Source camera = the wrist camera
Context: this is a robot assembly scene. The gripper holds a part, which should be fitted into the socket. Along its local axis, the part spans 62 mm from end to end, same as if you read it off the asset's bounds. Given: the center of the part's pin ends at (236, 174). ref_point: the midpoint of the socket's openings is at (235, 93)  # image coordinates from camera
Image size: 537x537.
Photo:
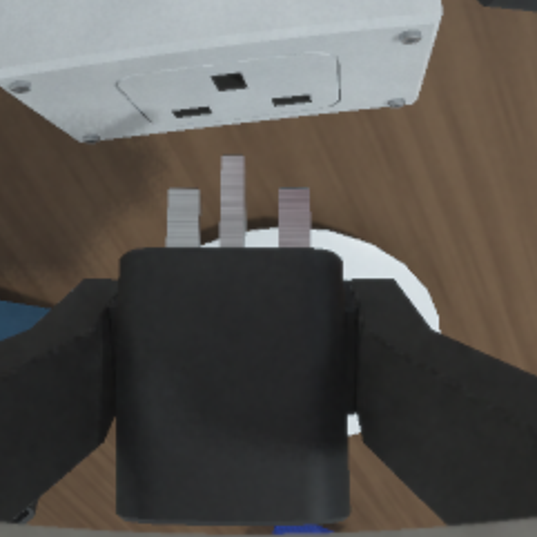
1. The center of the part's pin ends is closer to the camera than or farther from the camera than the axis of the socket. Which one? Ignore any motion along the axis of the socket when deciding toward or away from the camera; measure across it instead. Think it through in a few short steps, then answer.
Tip at (236, 174), socket at (235, 93)
Gap along the axis ≈ 18.6 mm
Pushed straight in, it lands at (229, 81)
Its miss has a component of 12.2 px closer to the camera
Scale that way ≈ 1.57 px/mm
Offset = 12.2 / 1.57 = 7.8 mm
Answer: Closer
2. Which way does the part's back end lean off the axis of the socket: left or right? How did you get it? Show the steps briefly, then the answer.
Tip at (236, 174)
50 mm back along its center line: (236, 444)
If it were straight, that would be at (263, 440)
The difference has a component of 26.9 px left
At about 5.54 px/mm, that's 26.9 / 5.54 = 4.9 mm
Its back end leans asin(4.9 / 50) = 6° that way, so its tip points right
Answer: Left
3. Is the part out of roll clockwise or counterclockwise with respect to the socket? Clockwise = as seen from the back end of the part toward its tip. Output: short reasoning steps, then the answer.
Across its tip, its midline runs from (163, 174) to (311, 174)
Matched to the socket, that would run from (164, 177) to (311, 172)
So it's rolled about 5° clockwise
Answer: Clockwise
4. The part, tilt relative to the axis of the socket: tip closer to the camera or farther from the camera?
Farther
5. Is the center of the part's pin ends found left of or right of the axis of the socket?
Left
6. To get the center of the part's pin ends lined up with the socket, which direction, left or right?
Right
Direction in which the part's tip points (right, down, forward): [-0.03, -0.95, 0.32]
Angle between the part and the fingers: 62°
